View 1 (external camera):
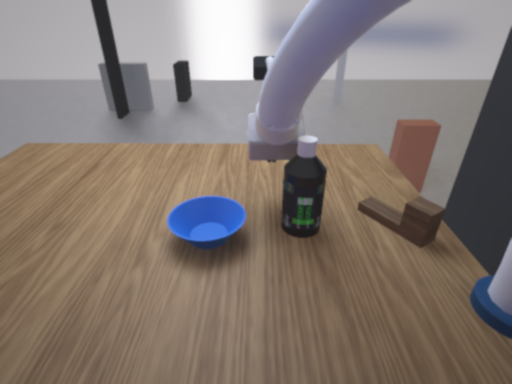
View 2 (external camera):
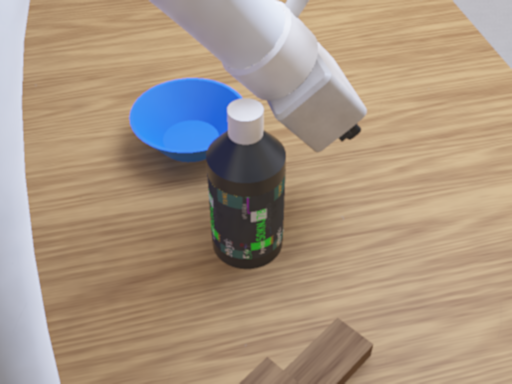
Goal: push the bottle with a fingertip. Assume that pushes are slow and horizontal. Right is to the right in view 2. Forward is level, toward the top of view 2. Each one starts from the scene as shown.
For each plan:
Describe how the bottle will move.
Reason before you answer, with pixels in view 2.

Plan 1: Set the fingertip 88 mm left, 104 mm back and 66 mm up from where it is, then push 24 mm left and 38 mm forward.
Center of mass: (246, 193)
Path: (259, 153) to (230, 121)
The push is 140 mm up, and the edge of the base is 33 mm past the center of mass.
Tipping takes table friction over about 0.2, and most tables have more.
Answer: It starts to tip over.

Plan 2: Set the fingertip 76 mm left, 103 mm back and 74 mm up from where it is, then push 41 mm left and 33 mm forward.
Center of mass: (246, 193)
Path: (275, 144) to (222, 117)
The push is 148 mm up, and the edge of the base is 33 mm past the center of mass.
Tipping takes table friction over about 0.2, and most tables have more.
Answer: It starts to tip over.
